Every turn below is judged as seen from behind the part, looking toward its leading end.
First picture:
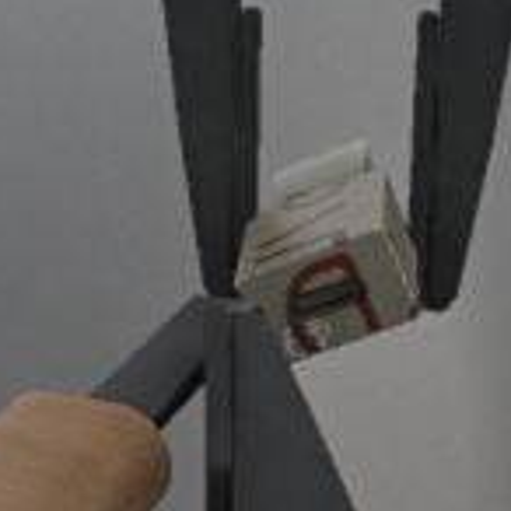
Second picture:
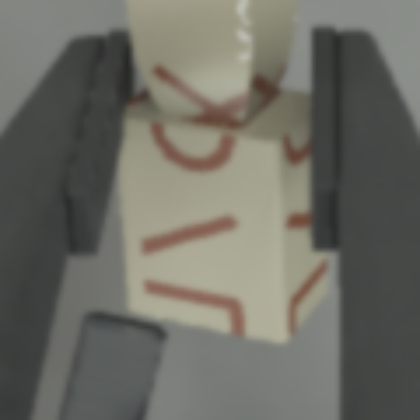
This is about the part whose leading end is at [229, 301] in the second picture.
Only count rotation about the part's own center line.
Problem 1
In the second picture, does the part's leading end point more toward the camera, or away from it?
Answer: away
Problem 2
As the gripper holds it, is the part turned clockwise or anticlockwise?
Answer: clockwise
